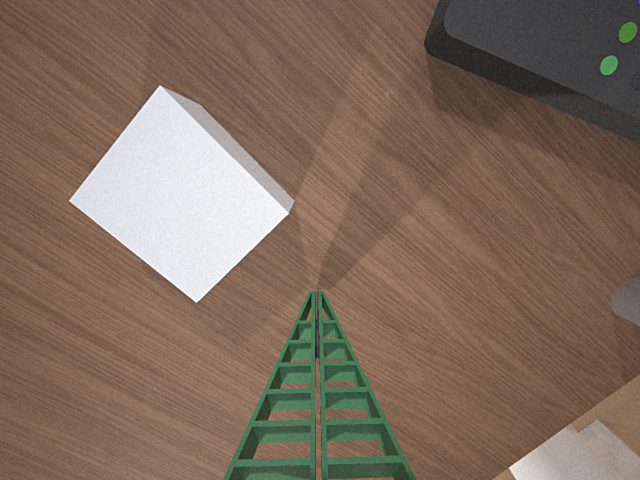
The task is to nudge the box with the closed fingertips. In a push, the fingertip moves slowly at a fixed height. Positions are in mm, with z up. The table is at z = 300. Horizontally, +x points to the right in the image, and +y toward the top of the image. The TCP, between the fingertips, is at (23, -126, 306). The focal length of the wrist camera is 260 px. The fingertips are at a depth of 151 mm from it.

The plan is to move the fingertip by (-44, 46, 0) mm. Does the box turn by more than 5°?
No.
